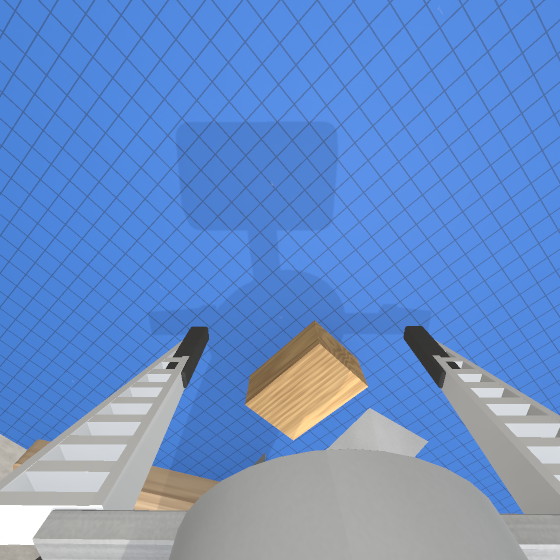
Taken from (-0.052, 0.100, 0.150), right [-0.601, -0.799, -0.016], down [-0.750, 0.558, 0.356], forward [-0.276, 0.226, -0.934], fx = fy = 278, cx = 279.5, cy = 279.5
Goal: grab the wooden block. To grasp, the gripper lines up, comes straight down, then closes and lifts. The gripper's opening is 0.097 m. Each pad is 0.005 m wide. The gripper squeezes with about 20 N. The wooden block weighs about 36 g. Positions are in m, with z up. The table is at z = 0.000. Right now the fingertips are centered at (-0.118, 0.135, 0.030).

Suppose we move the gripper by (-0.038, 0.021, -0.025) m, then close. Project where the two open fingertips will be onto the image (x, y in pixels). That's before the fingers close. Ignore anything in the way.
(234, 370) and (387, 370)

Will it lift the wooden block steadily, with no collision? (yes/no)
yes

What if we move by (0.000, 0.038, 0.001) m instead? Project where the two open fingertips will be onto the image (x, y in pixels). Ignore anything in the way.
(155, 370) and (339, 370)
